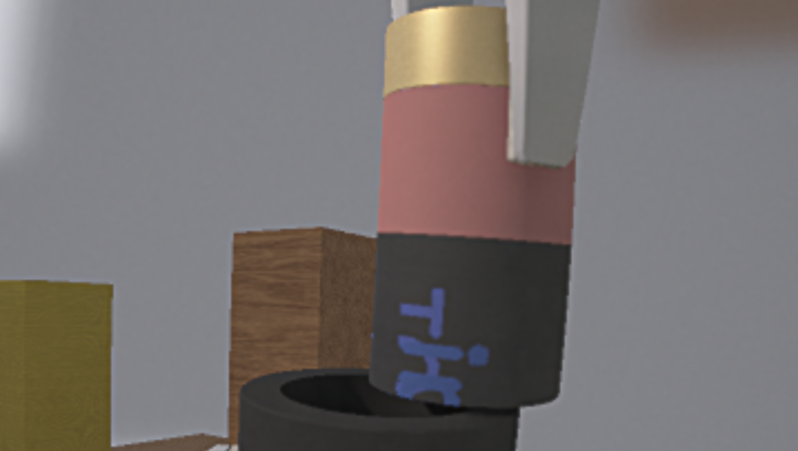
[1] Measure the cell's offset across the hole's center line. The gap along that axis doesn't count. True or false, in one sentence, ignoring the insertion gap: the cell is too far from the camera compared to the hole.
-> True, it is too far from the camera.
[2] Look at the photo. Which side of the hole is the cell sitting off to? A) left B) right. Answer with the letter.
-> B
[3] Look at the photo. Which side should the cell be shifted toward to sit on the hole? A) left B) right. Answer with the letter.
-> A
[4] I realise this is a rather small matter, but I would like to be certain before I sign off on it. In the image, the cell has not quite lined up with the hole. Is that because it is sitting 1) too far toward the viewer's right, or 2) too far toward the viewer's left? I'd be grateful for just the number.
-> 1
